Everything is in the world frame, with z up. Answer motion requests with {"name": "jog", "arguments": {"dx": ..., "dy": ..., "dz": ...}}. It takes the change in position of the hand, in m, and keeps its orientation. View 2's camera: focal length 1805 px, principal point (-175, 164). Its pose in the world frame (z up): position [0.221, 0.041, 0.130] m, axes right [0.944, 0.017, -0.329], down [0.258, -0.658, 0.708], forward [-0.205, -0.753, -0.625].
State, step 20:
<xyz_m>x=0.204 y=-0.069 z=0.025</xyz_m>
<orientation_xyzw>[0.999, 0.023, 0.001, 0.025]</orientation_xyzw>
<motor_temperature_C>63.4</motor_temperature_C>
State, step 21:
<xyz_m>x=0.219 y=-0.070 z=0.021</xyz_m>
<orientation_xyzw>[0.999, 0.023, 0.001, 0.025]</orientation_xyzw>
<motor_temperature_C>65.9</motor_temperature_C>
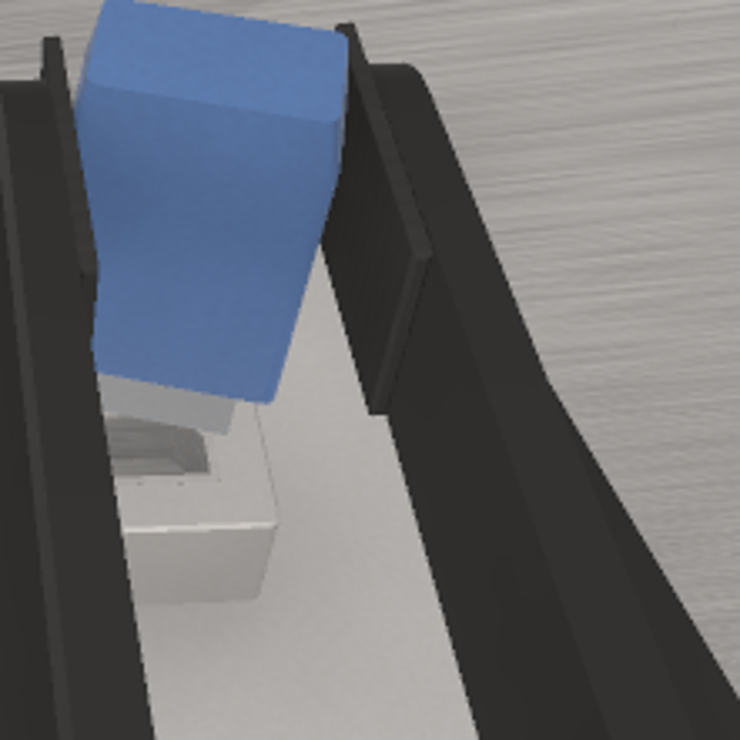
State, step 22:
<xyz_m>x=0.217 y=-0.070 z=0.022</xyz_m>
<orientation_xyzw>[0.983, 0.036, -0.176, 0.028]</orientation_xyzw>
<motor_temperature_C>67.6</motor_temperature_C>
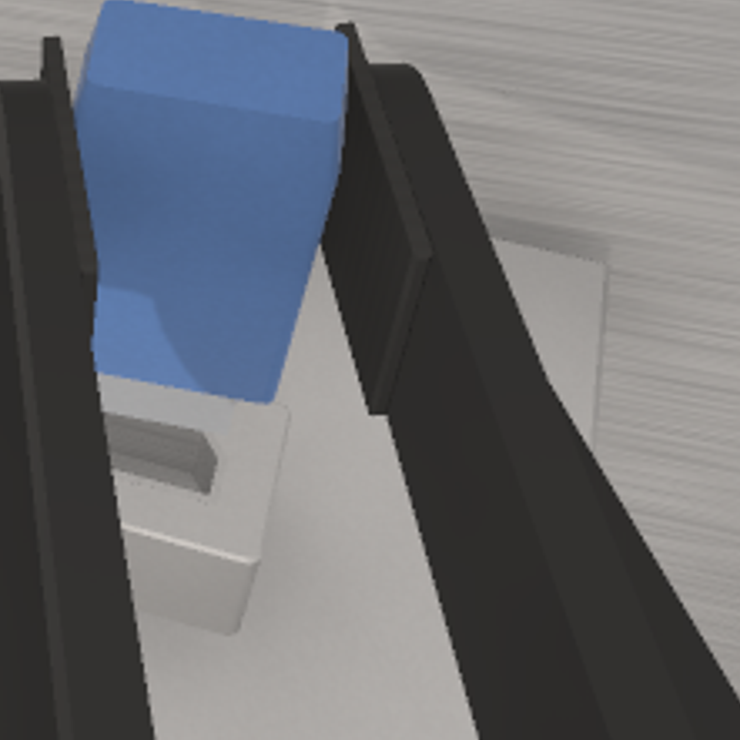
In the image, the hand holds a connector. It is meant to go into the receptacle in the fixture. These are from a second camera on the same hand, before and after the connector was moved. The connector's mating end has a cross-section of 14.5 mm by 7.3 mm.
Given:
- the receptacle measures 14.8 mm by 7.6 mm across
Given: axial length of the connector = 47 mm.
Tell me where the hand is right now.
x=0.217 y=-0.070 z=0.022
